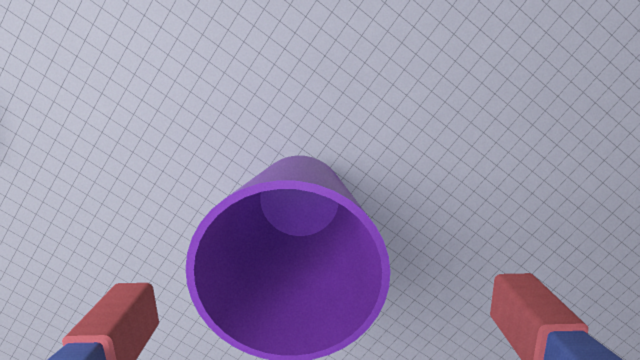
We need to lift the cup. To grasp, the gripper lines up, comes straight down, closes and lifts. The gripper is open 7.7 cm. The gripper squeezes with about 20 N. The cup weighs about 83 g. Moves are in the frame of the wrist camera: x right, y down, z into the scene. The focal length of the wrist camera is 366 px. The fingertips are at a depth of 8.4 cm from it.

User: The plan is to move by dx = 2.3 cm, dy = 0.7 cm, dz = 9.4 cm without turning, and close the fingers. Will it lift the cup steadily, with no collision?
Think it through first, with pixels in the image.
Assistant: Open fingertips: (290, 253) and (448, 249)
Their height above the table: 8.0 cm
Way in: clear.
The fingers overlap it by 2.3 cm from their tips.
Width at the pads: 0.5 cm
Once gripped, the pads press on it about 10° from head-on.
Weight: about 83 g
Center of mass: (295, 226), 4.0 cm horizontally from the middle of where it's gripped
The pads can hold that.
Answer: Yes.

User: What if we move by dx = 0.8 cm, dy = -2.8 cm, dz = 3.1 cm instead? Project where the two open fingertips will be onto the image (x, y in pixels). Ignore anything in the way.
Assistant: (227, 180) and (471, 174)

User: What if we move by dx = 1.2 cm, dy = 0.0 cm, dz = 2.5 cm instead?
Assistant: (235, 275) and (492, 269)

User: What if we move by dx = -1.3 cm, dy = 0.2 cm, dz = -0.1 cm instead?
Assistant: (97, 314) and (435, 306)

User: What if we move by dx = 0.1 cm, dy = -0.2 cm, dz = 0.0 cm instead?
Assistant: (163, 296) and (497, 288)

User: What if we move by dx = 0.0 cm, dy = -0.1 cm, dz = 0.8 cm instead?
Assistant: (171, 289) and (475, 281)

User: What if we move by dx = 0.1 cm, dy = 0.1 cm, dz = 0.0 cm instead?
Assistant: (162, 308) and (496, 300)

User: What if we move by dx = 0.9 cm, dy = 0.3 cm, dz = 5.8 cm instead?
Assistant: (245, 260) and (444, 256)

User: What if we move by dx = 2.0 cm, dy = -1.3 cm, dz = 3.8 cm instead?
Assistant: (266, 225) and (496, 219)
